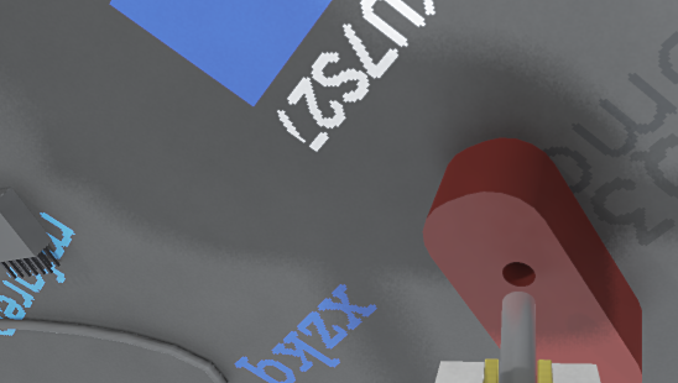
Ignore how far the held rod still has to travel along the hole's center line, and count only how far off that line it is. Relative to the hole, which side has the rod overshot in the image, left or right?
Right

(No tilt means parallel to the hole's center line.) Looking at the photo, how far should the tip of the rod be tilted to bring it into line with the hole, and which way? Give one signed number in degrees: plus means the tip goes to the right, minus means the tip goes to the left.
8°
